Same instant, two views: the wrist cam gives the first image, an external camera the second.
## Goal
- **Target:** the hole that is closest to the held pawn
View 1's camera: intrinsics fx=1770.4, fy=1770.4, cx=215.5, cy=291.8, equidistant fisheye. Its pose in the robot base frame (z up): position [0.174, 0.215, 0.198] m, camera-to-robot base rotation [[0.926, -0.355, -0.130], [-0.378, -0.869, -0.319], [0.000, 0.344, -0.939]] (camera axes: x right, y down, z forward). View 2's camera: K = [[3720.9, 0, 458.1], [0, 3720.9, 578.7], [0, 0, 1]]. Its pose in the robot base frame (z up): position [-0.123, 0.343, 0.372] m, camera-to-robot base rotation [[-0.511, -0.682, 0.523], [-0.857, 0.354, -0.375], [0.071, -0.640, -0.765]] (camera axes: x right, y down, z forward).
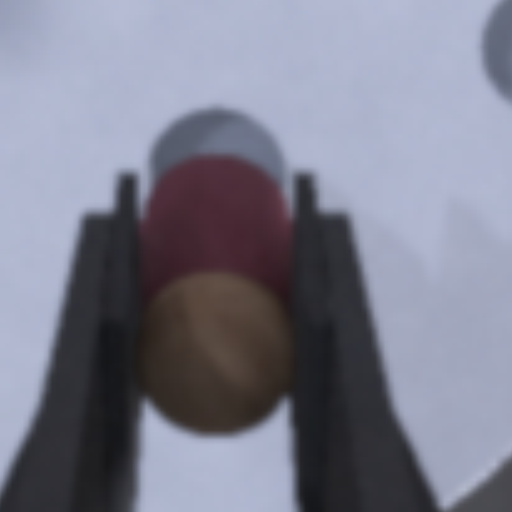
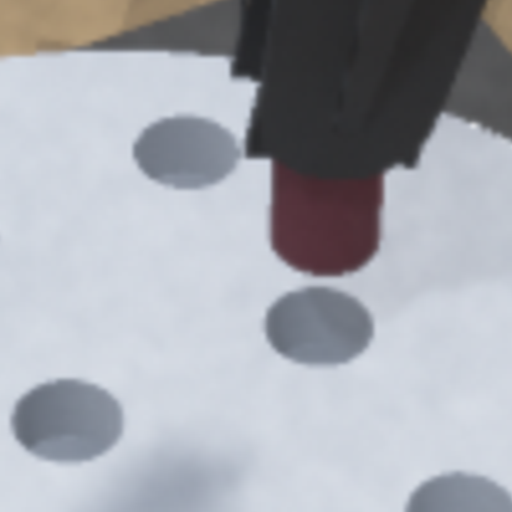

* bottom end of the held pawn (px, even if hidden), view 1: (216, 224)

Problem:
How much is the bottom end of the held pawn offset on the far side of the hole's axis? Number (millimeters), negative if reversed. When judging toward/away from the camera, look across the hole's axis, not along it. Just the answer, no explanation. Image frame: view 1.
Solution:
0
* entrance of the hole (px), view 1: (216, 176)
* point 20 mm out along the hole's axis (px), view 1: (216, 239)
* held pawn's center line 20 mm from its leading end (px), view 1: (216, 300)
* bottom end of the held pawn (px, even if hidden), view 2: (324, 239)
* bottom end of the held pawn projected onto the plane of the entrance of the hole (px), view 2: (319, 326)
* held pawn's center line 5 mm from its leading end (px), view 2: (326, 211)
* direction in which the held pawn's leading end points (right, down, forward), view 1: [0.00, -0.34, 0.94]
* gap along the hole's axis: 16 mm
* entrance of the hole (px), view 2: (319, 326)
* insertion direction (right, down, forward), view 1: [0.00, -0.34, 0.94]
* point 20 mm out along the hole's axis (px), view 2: (325, 213)
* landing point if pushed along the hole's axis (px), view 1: (216, 176)

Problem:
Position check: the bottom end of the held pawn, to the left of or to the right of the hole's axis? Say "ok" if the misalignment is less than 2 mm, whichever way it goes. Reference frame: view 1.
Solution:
ok

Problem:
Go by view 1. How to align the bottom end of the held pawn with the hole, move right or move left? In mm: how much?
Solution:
0 mm
